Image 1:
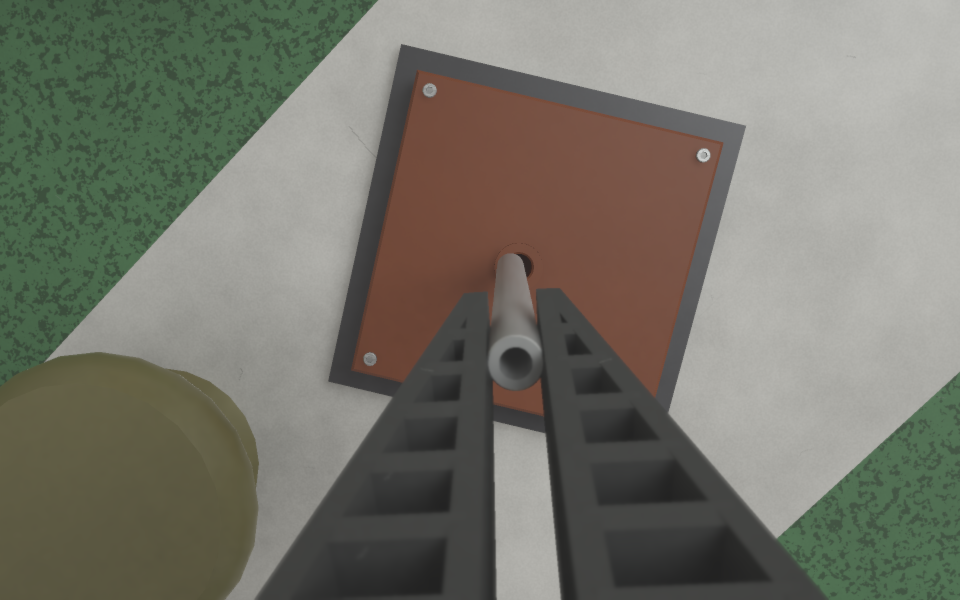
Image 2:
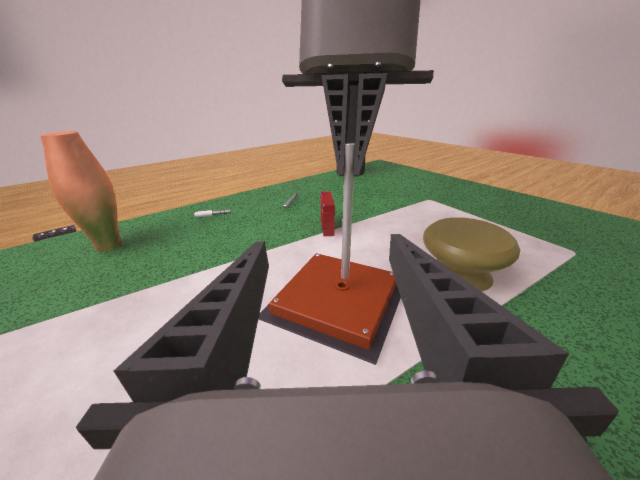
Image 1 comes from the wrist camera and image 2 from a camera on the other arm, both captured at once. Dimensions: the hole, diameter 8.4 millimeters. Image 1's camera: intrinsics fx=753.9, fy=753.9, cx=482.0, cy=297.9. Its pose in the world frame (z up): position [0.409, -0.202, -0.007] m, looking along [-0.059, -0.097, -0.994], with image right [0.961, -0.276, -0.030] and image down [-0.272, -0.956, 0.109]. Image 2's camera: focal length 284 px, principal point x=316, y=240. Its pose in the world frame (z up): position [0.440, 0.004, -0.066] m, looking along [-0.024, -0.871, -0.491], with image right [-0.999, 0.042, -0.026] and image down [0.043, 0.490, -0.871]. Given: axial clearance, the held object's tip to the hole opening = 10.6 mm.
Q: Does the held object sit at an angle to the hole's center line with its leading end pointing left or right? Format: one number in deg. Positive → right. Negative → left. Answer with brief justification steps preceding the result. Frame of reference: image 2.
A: Leading end at x=345, y=276
50 mm back along its center line: x=346, y=230
If it were straight, that would be at x=346, y=231
The difference has a component of 0.4 px right
At about 1.14 px/mm, that's 0.4 / 1.14 = 0.4 mm
Its rear end leans asin(0.4 / 50) = 0° that way
So: 0
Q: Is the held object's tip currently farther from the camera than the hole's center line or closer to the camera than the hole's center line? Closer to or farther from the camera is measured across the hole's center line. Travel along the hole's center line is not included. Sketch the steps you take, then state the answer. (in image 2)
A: Leading end at x=345, y=276, hole at x=342, y=284
Gap along the axis ≈ 10.6 mm
Pushed straight in, it lands at x=344, y=285
Its miss has a component of 0.8 px closer to the camera
Scale that way ≈ 0.63 px/mm
Offset = 0.8 / 0.63 = 1.3 mm
So: closer
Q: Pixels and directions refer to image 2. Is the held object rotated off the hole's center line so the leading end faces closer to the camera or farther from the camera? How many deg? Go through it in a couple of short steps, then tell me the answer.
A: If it were straight, the held object would be seen about 53° from end-on
It's seen about 56° from end-on
Its rear end leans 56 - 53 = 3° farther from the camera, so its leading end points closer to the camera
So: 3° closer
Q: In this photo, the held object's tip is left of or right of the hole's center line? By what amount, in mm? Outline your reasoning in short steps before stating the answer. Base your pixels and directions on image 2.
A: Leading end at x=345, y=276, hole at x=342, y=284
Gap along the axis ≈ 10.6 mm
Pushed straight in, it lands at x=344, y=285
Its miss has a component of 2.6 px right
Scale that way ≈ 1.02 px/mm
Offset = 2.6 / 1.02 = 2.5 mm
So: 2.5 mm right
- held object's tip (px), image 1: x=510, y=266
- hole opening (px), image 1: x=518, y=267
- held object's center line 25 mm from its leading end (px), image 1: x=510, y=276
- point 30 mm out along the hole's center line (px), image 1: x=520, y=274
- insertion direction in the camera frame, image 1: [0.03, -0.11, 0.99]
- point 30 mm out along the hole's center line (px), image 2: x=343, y=259
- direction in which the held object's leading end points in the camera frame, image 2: [0.02, 0.89, 0.46]
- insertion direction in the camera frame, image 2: [0.03, 0.87, 0.49]
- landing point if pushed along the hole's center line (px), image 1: x=510, y=264
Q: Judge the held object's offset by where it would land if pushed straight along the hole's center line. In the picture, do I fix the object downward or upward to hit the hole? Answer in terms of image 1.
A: Fix it downward in the picture.
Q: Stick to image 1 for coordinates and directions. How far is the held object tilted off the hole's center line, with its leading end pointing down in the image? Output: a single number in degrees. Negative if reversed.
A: -2
